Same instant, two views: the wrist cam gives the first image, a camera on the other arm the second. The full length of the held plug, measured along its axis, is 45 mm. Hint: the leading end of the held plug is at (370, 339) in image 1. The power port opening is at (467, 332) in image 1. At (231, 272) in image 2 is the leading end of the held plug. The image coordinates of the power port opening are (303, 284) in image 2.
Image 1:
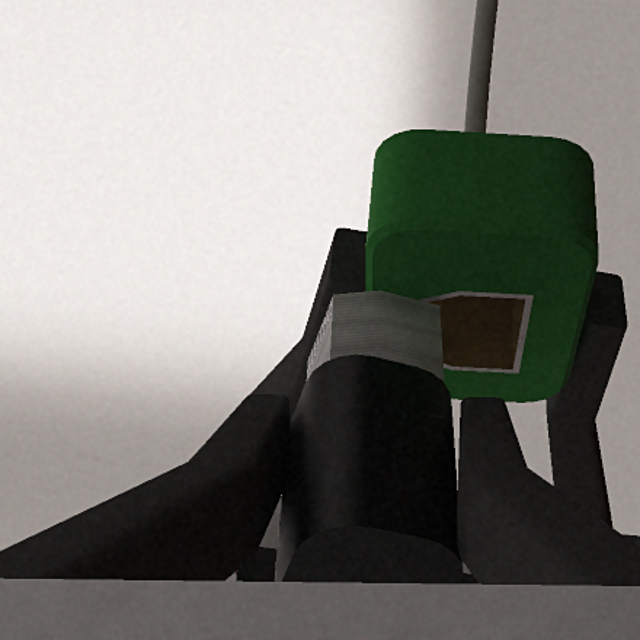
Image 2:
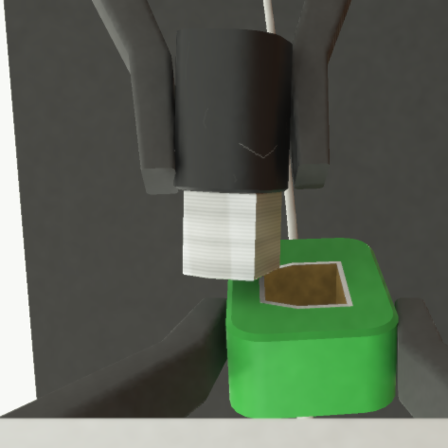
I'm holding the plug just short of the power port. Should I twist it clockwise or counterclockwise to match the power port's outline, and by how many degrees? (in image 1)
Counterclockwise, 17 degrees.
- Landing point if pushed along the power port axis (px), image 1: (371, 323)
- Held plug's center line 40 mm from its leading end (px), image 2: (235, 67)
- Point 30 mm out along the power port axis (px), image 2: (301, 138)
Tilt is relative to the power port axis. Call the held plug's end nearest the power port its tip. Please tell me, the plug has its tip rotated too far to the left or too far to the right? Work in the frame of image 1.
Too far to the left.
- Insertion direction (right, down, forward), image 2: [-0.03, 0.92, 0.38]
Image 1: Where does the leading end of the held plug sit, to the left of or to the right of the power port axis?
Left
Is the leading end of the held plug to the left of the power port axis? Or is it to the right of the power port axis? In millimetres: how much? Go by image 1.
Left, 14 mm
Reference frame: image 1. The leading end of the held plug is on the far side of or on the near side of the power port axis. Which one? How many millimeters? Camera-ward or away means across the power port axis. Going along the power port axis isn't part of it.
Near side, 1 mm
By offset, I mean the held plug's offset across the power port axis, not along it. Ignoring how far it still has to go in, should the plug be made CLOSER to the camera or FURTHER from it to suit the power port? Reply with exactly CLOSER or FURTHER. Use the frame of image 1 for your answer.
FURTHER
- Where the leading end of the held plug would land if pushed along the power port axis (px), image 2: (231, 284)
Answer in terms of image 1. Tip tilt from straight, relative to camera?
17° away from the camera.
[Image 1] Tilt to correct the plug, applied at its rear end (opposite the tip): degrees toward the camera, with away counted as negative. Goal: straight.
-17°
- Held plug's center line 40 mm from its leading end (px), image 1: (367, 556)
